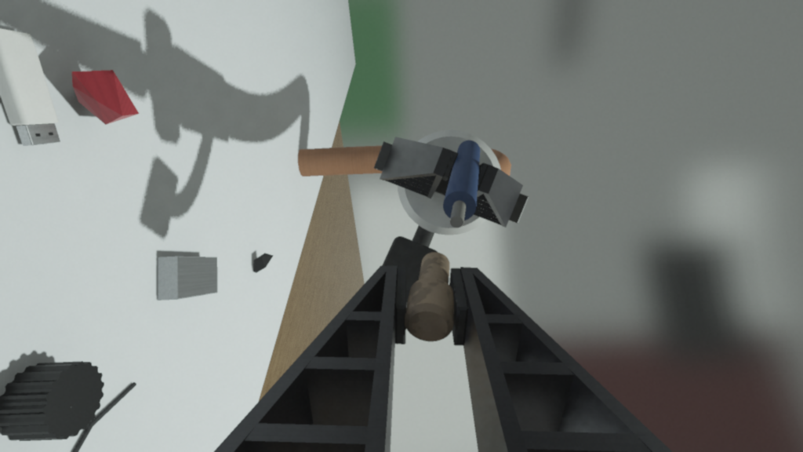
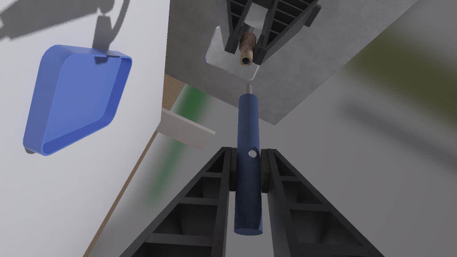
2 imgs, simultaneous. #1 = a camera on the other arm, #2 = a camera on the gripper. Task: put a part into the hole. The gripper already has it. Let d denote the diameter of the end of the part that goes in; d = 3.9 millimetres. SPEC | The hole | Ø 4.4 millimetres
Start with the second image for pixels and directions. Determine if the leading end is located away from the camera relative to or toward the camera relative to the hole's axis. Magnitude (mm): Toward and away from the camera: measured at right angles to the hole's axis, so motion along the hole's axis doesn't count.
Away, 7.5 mm

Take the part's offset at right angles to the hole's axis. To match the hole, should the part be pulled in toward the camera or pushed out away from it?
Pulled in

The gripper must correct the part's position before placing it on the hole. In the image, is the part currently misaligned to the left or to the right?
To the right

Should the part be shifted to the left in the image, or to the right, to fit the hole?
It should be shifted to the left.
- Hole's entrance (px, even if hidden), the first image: (435, 264)
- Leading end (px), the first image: (456, 222)
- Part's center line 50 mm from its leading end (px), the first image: (465, 168)
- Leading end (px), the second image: (248, 86)
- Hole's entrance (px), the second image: (245, 61)
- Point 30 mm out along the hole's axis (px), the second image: (241, 97)
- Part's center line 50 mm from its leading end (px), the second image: (248, 164)
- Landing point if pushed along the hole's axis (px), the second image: (249, 72)
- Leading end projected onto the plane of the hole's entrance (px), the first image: (455, 244)
